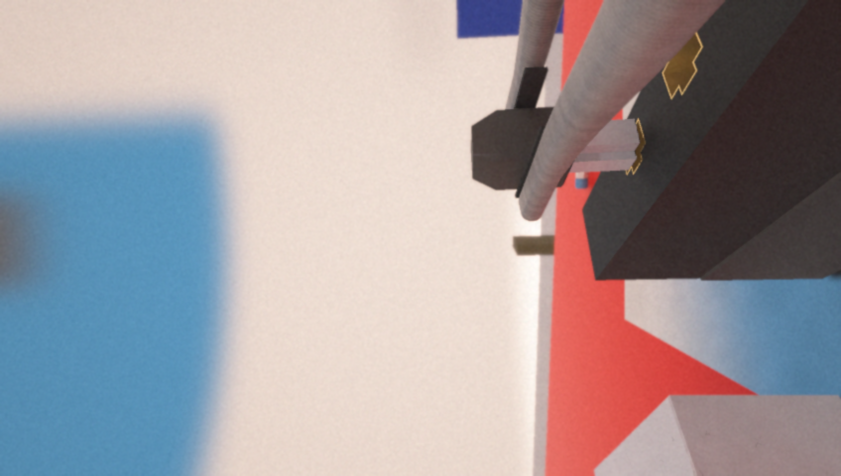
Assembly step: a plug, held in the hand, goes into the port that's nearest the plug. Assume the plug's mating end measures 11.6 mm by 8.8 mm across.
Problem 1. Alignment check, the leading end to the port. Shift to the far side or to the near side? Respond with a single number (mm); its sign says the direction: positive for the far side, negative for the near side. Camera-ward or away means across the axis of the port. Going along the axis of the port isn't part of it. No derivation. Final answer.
2.9
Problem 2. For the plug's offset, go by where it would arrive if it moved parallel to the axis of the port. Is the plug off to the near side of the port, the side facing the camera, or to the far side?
near
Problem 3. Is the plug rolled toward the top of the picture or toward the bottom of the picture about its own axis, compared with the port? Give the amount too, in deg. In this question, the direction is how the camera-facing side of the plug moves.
6 degrees down
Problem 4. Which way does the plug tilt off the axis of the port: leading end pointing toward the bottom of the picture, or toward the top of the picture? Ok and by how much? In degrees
1 degree up
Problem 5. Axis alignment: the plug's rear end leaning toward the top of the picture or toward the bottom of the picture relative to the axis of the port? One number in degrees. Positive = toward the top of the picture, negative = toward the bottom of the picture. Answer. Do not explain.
-1
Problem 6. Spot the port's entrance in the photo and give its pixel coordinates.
(632, 147)
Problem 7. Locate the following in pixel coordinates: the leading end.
(628, 144)
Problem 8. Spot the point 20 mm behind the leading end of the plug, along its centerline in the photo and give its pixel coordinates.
(545, 149)
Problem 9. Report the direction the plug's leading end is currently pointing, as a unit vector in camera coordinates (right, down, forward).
[1.00, -0.04, -0.07]
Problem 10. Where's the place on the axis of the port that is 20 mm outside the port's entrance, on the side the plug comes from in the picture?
(551, 150)
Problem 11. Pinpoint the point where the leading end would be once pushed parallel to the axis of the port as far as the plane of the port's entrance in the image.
(637, 144)
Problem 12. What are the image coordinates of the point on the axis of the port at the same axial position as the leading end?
(624, 148)
